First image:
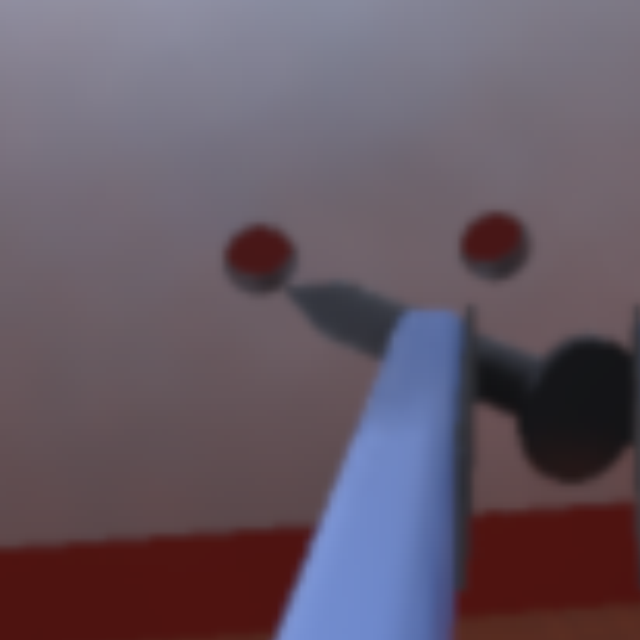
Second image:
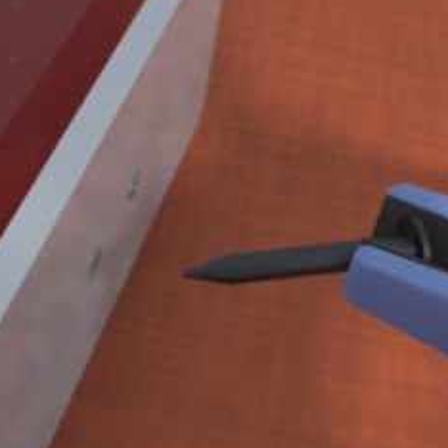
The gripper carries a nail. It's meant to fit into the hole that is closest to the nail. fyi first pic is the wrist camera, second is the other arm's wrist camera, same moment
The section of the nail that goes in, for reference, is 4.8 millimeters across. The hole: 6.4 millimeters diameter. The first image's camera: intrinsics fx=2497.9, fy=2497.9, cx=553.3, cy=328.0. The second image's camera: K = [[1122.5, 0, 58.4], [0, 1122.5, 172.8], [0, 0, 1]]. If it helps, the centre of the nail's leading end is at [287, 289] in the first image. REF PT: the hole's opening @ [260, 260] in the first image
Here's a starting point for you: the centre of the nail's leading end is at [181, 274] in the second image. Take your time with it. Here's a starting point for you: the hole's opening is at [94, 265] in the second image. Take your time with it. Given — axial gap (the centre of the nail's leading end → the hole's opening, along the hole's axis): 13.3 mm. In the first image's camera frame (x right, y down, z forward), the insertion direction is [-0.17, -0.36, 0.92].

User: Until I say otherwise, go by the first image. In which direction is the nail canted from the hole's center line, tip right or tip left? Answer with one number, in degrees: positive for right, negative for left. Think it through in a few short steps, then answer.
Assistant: Tip at [287, 289]
30 mm back along its center line: [520, 384]
If it were straight, that would be at [317, 440]
The difference has a component of 212.1 px right
At about 14.45 px/mm, that's 212.1 / 14.45 = 14.7 mm
Its rear end leans asin(14.7 / 30) = 29° that way, so its tip points left
Answer: -29
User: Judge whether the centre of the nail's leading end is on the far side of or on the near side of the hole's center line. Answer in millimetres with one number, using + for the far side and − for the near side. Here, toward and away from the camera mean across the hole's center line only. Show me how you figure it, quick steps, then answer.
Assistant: The first image: tip at [287, 289], hole at [260, 260]
The second image: tip at [181, 274], hole at [94, 265]
Let g be the gap along the axis, d the offset away from the first image's camera, and s the offset to the right in the first image
s ≈ 1.7 mm
In the first image it looks 2.7 mm out along the axis: 0.34 g + 0.94 d - 0.01 s = 2.7
In the second image it looks 12.9 mm out along the axis: 0.98 g + 0.14 d + 0.11 s = 12.9
Solving: g = 13.2 mm, d = -1.9 mm
Answer: -1.9
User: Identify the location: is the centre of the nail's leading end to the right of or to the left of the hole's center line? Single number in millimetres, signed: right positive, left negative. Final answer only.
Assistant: 1.7
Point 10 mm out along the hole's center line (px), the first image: [267, 301]
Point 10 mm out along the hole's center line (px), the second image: [156, 284]
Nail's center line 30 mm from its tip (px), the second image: [370, 253]
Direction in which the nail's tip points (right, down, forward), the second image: [-0.99, 0.10, -0.12]
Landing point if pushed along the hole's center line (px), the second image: [98, 249]
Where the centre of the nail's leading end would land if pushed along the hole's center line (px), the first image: [276, 235]
